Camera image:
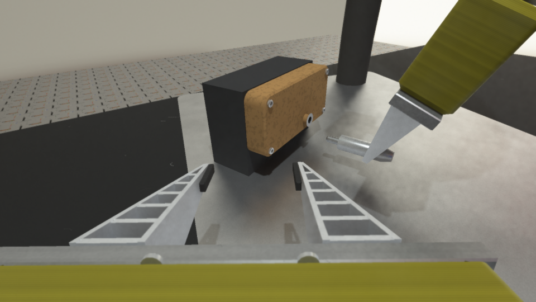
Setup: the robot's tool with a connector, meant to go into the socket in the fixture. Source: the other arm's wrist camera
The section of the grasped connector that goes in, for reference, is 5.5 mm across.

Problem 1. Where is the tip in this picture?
(327, 138)
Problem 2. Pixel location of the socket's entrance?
(309, 119)
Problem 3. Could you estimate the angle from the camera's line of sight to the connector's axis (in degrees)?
71°
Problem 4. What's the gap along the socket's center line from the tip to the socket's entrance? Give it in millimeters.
18 mm
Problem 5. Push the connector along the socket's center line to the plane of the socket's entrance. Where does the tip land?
(307, 132)
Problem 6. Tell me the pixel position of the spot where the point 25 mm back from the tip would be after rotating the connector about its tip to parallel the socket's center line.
(357, 146)
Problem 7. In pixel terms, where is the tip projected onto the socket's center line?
(329, 125)
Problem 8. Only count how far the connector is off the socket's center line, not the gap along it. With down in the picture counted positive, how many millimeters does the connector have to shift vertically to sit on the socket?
-11 mm
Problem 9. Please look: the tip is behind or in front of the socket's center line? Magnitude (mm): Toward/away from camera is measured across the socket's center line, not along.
behind, 3 mm
